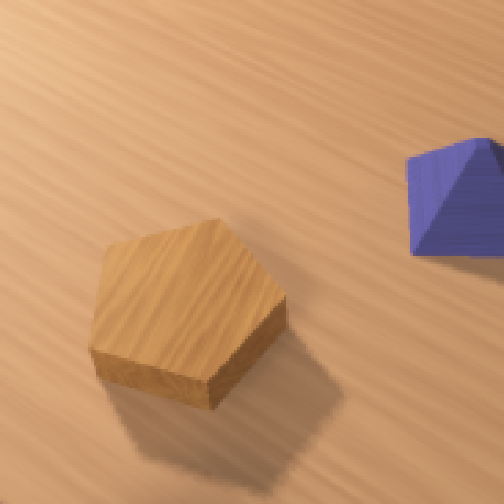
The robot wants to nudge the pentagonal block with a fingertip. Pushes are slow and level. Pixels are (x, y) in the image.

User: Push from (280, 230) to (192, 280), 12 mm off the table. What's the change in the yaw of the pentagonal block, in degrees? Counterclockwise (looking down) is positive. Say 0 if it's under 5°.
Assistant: 14

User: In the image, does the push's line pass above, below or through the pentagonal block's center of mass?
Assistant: Above it
